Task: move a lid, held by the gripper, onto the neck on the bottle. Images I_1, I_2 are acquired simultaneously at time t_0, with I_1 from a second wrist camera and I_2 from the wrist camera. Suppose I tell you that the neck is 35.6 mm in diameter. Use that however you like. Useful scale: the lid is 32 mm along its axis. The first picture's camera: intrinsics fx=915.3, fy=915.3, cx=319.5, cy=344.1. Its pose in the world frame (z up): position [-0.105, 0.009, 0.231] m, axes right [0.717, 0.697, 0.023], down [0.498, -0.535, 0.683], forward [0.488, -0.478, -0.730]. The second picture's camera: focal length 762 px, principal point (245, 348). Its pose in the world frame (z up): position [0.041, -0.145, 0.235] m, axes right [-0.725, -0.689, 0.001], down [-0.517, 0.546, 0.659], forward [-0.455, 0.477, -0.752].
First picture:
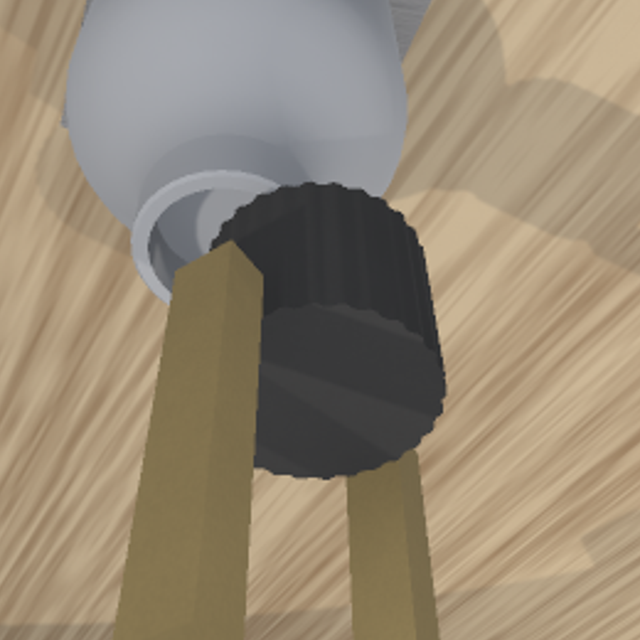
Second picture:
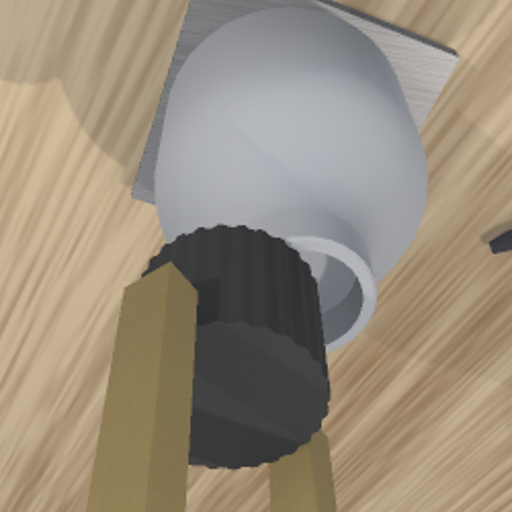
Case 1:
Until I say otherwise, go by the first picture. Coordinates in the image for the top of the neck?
(227, 254)
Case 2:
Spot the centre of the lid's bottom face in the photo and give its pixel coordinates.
(316, 274)
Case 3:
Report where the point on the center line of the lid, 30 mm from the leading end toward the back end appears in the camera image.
(319, 391)
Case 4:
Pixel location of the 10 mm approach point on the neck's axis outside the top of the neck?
(224, 289)
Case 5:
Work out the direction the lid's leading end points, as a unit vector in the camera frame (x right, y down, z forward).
[-0.02, -0.68, 0.73]
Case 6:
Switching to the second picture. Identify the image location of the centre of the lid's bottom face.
(228, 301)
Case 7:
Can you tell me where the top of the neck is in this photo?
(299, 303)
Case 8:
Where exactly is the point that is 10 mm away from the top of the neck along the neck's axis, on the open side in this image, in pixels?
(302, 330)
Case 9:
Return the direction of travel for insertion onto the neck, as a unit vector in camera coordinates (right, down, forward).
[0.00, -0.66, 0.75]
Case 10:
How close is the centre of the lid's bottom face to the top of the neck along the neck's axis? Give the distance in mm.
2.8 mm
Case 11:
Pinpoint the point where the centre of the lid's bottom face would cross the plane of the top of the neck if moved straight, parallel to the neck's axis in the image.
(228, 294)
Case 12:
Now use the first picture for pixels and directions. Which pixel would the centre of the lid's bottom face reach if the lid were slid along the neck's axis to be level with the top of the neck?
(315, 265)
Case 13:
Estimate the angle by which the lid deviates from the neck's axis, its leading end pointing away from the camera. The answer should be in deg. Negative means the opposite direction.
0
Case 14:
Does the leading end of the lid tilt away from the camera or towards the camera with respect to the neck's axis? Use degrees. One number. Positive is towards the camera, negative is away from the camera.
0
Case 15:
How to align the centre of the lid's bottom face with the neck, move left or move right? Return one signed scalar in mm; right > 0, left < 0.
-16.5
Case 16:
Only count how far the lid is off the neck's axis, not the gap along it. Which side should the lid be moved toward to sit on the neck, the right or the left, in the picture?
left
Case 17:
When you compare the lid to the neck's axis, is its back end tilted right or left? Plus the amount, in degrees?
0°
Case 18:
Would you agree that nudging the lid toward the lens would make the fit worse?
No
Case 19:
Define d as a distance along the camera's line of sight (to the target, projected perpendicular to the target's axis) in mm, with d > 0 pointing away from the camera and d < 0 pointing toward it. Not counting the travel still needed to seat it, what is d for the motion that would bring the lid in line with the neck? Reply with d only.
-1.9
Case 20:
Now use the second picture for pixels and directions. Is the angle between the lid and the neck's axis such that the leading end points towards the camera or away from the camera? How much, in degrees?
0°
